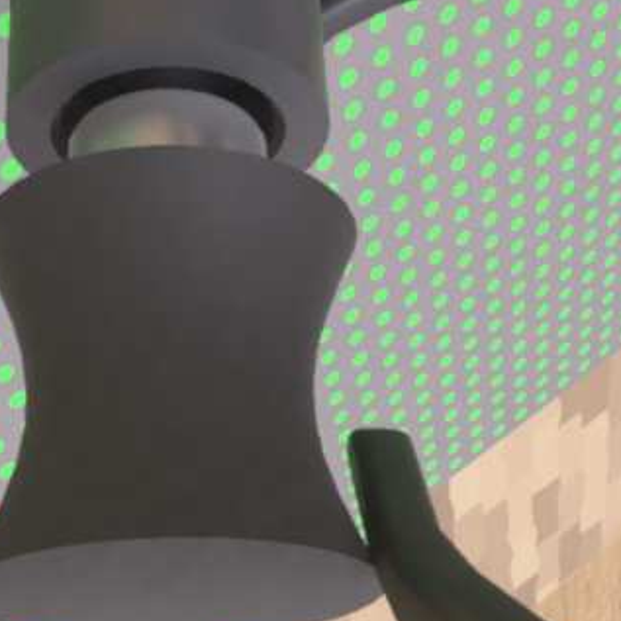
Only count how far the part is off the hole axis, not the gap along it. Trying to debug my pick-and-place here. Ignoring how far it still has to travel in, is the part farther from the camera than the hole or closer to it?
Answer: Closer
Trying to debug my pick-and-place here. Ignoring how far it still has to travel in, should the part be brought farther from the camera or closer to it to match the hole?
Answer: Farther
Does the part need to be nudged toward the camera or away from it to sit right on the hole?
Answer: Away from it
